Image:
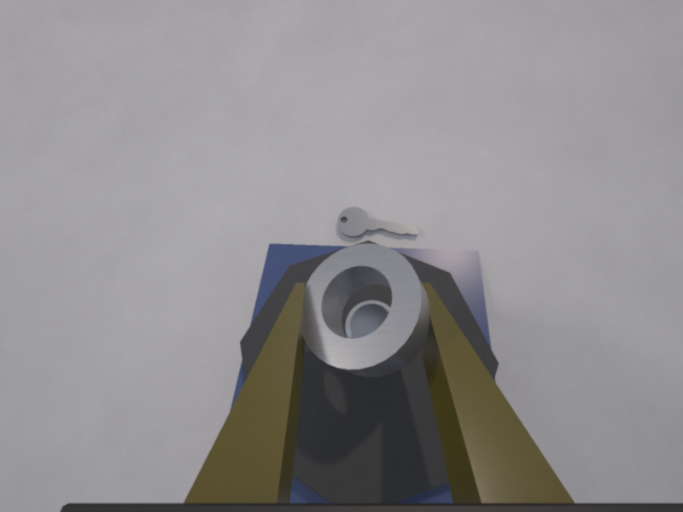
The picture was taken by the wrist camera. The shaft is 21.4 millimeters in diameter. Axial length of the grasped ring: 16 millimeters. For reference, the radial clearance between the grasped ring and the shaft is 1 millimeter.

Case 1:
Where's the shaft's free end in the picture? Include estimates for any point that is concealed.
[372, 325]
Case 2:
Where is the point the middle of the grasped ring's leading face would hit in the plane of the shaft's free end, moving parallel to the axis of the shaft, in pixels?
[372, 325]
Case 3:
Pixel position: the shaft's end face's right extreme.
[394, 324]
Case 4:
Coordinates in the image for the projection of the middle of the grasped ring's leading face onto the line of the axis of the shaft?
[371, 315]
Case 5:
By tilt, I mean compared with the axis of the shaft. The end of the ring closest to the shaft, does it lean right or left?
It leans right.
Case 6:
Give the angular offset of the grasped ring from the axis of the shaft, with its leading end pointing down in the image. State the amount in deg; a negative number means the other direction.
+3
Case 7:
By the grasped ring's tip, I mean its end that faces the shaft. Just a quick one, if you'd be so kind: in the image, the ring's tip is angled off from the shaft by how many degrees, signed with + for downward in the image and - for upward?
+3°
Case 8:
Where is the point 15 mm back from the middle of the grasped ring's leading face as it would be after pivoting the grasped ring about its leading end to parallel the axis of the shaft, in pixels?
[371, 302]
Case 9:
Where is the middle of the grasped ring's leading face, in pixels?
[372, 315]
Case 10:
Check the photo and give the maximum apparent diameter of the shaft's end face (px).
45 px
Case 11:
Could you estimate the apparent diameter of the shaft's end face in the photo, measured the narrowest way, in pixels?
44 px
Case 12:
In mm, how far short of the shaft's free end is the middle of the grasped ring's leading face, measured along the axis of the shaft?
Hard to tell from nearly end-on: about 7 to 20 mm. A look from the side would help.
